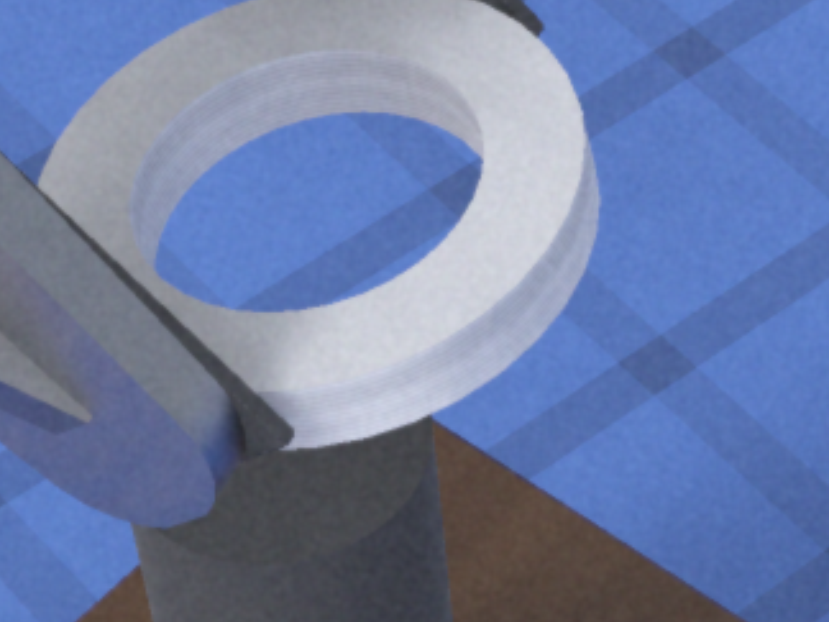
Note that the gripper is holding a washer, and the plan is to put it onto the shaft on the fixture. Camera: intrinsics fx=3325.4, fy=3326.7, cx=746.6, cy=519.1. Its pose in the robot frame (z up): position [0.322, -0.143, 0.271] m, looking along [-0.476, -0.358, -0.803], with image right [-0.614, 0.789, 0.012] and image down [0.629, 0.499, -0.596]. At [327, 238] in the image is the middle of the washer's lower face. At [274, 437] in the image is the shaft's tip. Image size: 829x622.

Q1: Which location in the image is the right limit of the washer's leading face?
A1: [596, 173]
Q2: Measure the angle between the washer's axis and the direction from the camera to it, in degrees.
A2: 46 degrees
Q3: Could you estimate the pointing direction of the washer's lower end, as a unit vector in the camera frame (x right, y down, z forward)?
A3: [0.14, 0.62, 0.78]
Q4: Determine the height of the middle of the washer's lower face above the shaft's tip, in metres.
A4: 0.0166 m
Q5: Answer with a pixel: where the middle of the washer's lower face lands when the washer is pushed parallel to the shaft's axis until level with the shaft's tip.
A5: [352, 423]
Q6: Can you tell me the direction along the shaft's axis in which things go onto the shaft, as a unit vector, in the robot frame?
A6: [0.00, 0.00, -1.00]
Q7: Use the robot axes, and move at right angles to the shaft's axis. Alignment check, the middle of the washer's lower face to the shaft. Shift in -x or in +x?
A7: +x
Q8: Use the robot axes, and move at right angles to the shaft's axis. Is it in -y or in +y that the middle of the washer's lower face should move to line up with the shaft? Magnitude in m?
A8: -y, 0.0029 m
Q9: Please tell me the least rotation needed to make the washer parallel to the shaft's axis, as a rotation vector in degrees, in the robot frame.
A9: [-8, -4, 0]
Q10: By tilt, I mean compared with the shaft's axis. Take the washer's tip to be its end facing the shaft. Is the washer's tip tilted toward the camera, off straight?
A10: Yes.
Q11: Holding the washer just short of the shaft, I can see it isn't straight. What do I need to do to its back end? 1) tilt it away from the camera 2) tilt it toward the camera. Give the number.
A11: 2
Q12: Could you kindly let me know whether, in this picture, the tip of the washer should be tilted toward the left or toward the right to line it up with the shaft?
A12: The tip should be tilted toward the left.
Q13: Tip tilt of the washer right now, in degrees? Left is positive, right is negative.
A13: -8°
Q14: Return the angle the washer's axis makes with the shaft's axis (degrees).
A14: 9 degrees
